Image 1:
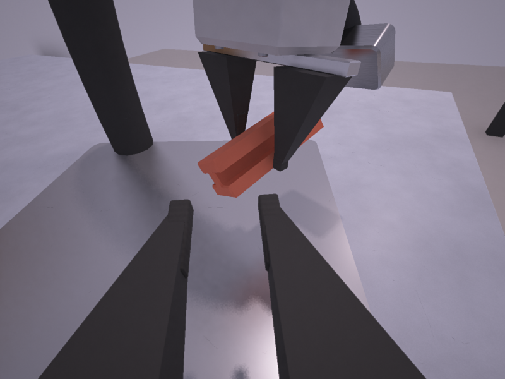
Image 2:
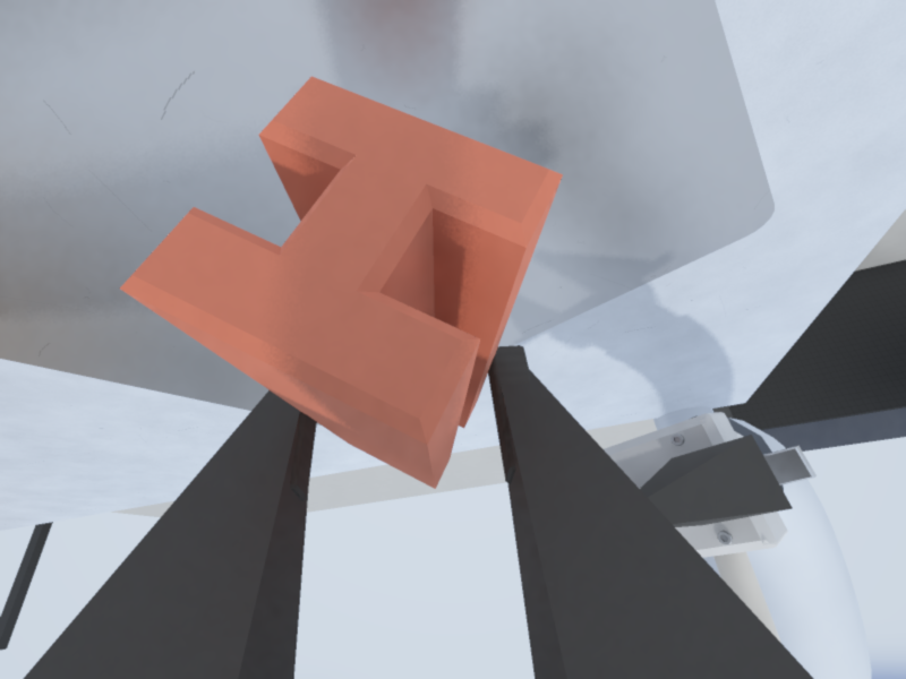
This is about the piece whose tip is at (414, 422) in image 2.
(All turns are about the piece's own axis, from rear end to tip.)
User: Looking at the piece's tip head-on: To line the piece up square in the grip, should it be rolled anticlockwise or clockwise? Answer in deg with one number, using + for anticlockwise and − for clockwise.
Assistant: -31
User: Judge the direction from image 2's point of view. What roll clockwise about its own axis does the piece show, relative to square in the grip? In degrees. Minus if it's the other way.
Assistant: +31
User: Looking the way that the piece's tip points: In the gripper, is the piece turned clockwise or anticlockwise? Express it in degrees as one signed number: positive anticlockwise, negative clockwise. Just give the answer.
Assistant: -31
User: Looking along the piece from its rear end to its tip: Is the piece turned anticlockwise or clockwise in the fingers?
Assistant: Clockwise
